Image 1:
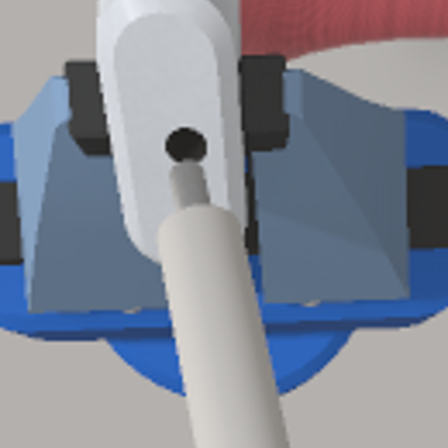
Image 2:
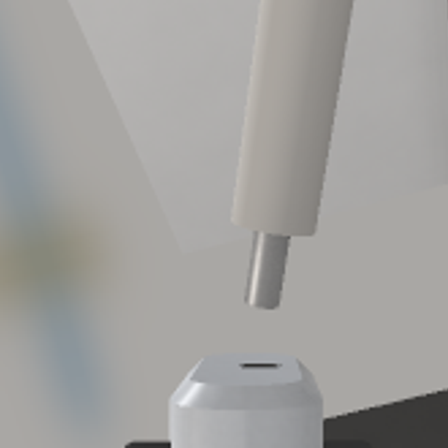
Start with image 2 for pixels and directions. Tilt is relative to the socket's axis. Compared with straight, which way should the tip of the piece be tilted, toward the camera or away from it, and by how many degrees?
Toward the camera, 12.6°
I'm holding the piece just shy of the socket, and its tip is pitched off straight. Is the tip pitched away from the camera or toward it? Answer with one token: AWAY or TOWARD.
AWAY
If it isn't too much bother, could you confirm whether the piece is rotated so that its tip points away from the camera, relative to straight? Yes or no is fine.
Yes
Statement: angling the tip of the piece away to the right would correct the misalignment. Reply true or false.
true
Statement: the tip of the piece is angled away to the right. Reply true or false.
false
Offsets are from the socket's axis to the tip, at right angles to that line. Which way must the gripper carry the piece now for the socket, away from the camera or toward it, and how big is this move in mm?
Toward the camera, 1 mm.
